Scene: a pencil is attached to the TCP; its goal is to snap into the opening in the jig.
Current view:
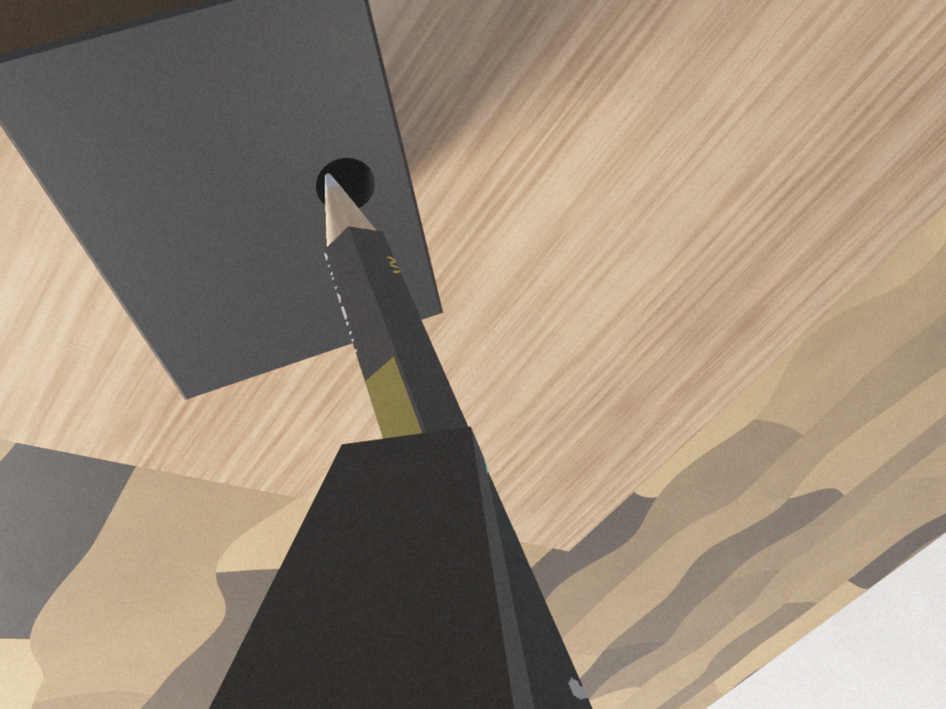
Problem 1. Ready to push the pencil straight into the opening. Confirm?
No. Move the pencil 2.2 mm to the right and 7.4 mm away from the viewer. Then push it straight in.
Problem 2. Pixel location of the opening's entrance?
(345, 185)
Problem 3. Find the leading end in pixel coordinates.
(328, 176)
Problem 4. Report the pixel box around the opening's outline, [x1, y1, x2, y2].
[315, 157, 374, 211]
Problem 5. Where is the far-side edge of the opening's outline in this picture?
(355, 209)
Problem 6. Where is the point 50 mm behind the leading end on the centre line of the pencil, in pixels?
(407, 388)
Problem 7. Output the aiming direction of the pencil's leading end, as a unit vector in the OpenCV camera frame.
[-0.32, -0.64, 0.70]
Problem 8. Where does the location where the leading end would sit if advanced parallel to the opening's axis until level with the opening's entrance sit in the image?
(319, 152)
